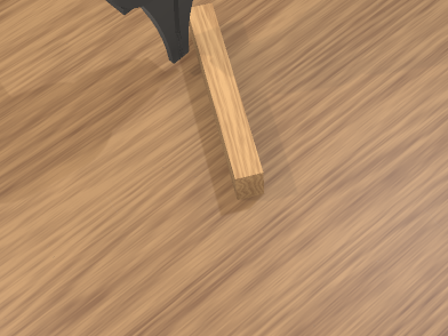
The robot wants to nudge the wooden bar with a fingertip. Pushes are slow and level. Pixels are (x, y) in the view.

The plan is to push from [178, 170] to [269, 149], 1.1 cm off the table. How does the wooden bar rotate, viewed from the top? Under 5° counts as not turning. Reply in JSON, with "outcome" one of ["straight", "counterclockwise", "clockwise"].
{"outcome": "counterclockwise"}
